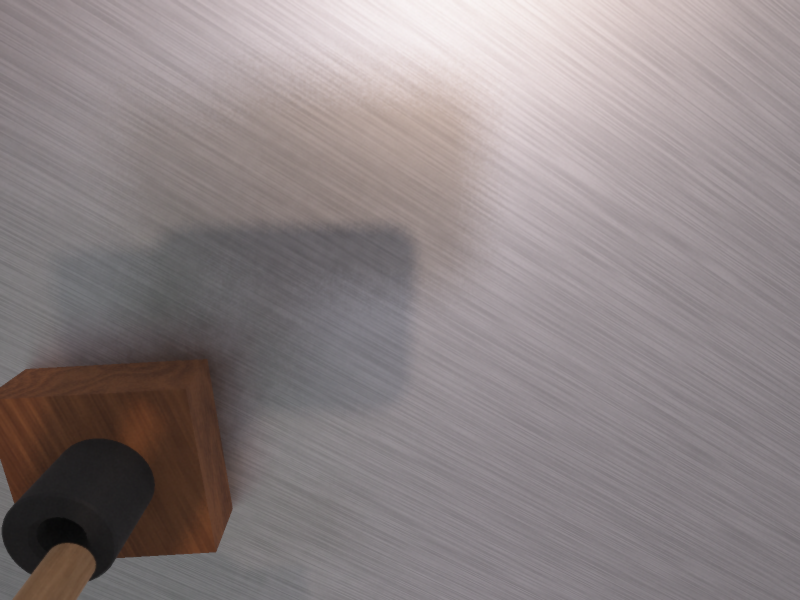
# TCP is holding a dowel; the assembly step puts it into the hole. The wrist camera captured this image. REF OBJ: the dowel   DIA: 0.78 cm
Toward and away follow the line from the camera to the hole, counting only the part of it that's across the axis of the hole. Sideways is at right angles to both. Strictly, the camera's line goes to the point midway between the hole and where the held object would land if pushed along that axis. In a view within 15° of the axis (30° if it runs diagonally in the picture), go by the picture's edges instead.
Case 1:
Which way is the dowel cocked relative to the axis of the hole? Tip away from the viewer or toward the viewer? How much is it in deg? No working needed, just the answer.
0 deg
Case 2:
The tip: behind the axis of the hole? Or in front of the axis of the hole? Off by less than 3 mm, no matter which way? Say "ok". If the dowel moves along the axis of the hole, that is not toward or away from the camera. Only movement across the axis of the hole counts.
ok
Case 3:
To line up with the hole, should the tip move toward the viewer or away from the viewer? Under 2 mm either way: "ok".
ok
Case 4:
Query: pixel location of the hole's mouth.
[58, 541]
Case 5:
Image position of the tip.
[73, 559]
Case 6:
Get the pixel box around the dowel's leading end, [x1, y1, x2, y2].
[53, 543, 93, 574]
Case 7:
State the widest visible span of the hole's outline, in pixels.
52
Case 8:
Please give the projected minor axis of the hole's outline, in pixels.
39
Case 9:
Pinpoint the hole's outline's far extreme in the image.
[47, 557]
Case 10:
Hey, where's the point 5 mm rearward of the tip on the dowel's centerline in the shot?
[56, 583]
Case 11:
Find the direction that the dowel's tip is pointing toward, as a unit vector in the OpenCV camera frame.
[-0.03, -0.32, 0.95]
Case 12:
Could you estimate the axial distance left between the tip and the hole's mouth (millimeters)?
1.2
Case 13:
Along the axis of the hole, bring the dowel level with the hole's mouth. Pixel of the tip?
[77, 554]
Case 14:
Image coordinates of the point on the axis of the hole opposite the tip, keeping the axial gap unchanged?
[54, 546]
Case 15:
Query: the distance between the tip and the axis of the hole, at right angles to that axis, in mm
3.6
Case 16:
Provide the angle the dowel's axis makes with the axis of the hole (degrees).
0
